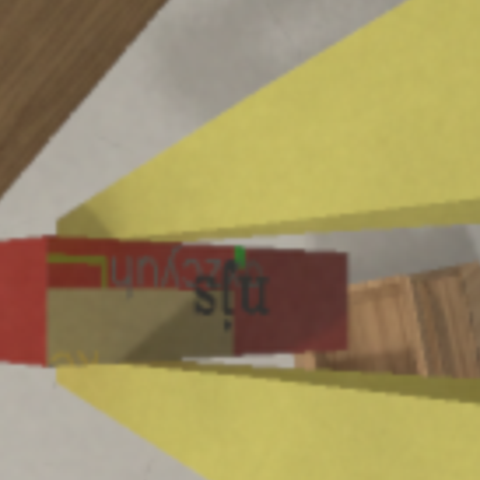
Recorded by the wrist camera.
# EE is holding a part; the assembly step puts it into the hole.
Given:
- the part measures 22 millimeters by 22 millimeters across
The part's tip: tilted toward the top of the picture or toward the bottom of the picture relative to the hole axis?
up
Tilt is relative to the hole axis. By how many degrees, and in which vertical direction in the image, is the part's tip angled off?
9° up
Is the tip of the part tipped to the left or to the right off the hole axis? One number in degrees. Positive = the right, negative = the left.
22
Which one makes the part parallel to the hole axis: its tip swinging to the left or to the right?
left
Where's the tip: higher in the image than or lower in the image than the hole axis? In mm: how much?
0 mm
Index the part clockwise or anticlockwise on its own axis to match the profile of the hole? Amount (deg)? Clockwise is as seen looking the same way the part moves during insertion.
14° anticlockwise
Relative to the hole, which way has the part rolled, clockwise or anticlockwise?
clockwise
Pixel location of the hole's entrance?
(360, 336)
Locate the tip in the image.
(307, 301)
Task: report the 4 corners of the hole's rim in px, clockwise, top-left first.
(306, 300), (402, 281), (419, 376), (319, 390)
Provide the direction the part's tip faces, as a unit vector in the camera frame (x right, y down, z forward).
[0.80, 0.00, 0.60]
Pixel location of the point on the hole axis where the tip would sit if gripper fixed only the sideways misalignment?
(315, 299)
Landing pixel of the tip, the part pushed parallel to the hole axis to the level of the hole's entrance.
(353, 338)
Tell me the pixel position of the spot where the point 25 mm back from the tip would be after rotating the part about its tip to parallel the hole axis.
(273, 274)
